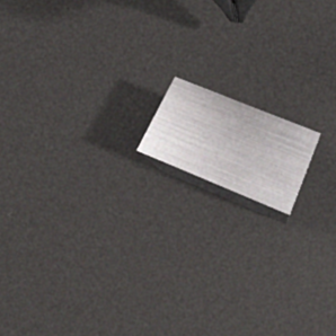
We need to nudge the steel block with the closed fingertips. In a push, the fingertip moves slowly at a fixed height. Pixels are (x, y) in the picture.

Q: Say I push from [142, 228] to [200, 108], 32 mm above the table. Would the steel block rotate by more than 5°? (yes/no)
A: yes
